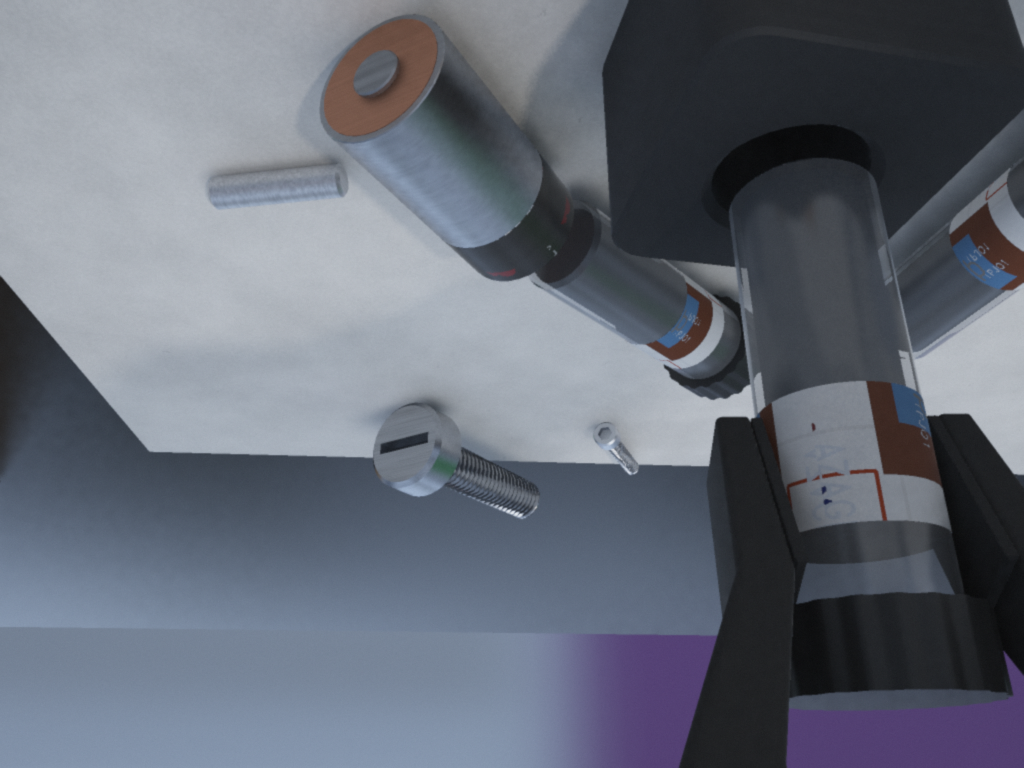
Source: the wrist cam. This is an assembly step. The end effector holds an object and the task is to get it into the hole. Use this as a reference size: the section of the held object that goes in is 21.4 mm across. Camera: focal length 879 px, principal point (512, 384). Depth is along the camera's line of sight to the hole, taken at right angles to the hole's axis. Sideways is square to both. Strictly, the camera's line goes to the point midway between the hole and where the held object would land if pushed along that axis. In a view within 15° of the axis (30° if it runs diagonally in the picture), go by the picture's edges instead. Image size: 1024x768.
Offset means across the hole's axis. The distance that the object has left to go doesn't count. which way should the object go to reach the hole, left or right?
left

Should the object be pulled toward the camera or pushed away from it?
pushed

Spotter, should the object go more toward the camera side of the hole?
No

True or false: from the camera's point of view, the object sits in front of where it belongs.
True
